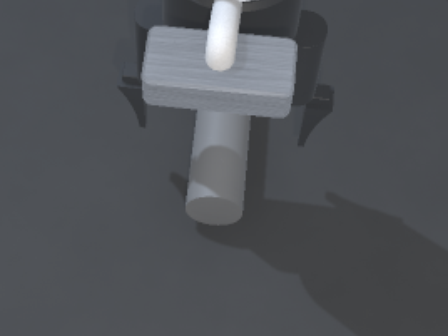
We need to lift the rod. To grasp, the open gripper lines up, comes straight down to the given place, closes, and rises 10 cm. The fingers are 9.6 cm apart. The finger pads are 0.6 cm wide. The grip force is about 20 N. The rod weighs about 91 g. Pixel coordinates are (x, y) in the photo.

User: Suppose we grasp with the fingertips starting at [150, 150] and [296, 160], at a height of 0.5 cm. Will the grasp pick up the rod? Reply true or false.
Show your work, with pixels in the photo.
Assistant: Way in: clear.
The fingers overlap it by 3.0 cm from their tips.
Width at the pads: 3.4 cm
Once gripped, the pads press on it head-on.
Weight: about 91 g
Center of mass: [220, 143], 0.1 cm horizontally from the middle of where it's gripped
The pads can hold that.
Answer: true
